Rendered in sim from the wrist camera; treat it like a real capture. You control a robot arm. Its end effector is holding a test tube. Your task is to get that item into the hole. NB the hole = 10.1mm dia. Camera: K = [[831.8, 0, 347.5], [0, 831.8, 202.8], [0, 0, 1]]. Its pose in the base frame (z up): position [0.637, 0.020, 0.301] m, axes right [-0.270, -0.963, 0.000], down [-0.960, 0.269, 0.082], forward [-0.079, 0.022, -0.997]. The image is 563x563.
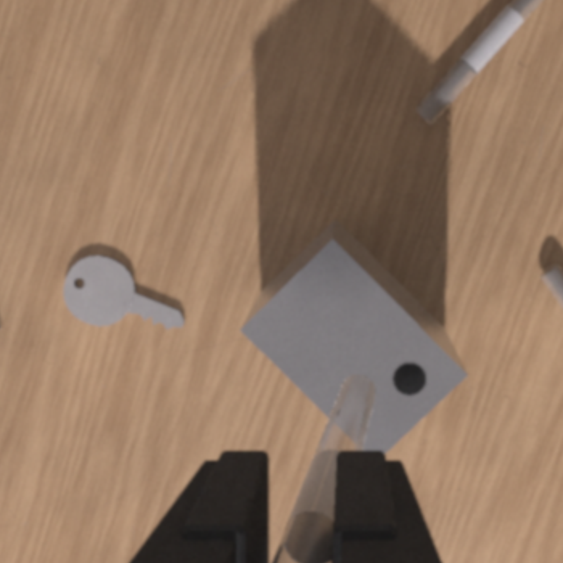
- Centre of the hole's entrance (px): (409, 378)
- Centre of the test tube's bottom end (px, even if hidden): (358, 390)
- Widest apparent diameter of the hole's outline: 34 px
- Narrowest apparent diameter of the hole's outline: 33 px
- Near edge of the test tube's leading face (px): (356, 375)
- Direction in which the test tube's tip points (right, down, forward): [0.10, -0.07, 0.99]
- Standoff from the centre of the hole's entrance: 57.6 mm
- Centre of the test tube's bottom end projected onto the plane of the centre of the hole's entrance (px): (356, 331)
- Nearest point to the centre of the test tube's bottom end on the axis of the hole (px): (428, 452)
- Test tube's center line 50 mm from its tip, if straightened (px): (362, 482)

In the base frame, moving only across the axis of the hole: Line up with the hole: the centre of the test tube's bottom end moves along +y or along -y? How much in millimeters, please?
-y, 11.4 mm

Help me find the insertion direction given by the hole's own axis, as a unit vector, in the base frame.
[0.00, 0.00, -1.00]

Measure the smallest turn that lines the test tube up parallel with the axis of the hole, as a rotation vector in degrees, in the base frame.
[6, -2, 0]

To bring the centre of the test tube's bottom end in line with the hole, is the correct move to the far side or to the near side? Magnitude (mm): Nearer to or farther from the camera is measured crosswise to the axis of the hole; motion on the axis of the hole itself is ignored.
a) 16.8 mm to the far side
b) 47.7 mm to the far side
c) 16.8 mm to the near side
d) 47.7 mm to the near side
a

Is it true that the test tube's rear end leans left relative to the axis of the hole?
Yes

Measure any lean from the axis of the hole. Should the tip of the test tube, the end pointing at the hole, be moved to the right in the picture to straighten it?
No

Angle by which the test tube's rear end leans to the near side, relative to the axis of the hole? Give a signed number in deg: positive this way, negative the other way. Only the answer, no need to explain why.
1.8

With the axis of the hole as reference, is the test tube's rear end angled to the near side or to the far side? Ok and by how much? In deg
Near side, 1.8 degrees

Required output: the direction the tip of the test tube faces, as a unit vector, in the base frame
[-0.04, -0.10, -0.99]

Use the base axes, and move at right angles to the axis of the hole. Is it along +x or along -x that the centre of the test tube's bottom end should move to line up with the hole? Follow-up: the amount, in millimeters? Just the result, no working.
-x, 18.2 mm
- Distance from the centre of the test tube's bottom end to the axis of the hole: 21.5 mm
